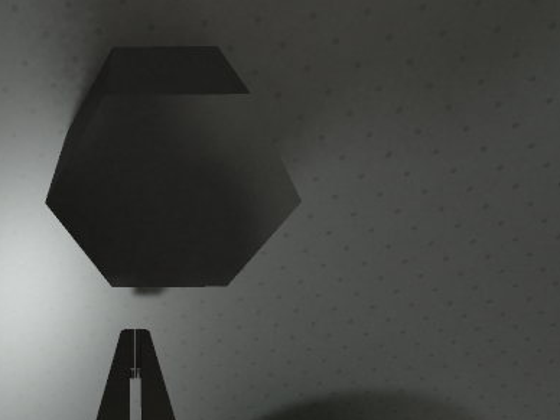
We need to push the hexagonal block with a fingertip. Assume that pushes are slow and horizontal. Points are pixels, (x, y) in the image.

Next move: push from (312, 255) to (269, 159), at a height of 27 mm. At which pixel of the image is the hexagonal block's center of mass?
(167, 161)

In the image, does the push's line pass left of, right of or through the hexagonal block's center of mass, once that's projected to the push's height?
Right of it

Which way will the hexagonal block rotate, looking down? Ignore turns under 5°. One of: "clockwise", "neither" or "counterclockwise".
counterclockwise
